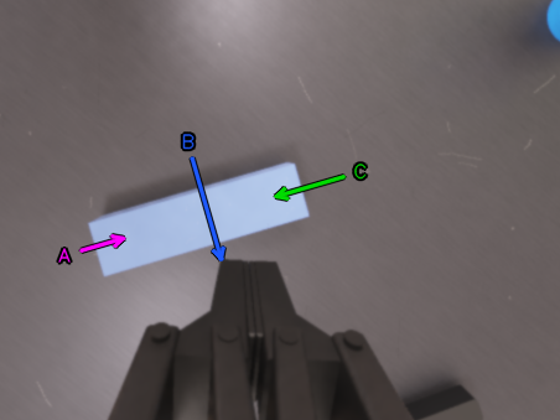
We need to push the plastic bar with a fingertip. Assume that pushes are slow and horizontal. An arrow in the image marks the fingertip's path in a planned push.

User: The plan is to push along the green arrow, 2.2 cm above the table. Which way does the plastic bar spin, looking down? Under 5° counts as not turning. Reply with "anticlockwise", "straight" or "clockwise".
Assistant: straight
